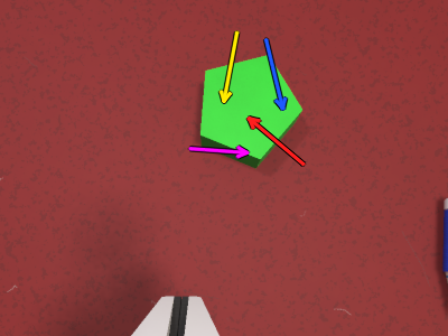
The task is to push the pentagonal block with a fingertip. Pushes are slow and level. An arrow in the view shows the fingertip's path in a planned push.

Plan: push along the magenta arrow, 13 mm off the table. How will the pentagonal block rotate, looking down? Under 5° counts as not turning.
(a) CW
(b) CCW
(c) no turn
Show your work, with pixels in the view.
The push goes from [190, 148] to [247, 152].
In the view, it goes mostly right.
The center of mass is at [245, 113].
The push's line passes below the center of mass.
Pushing right, below the center of mass, turns it counterclockwise.
Answer: b
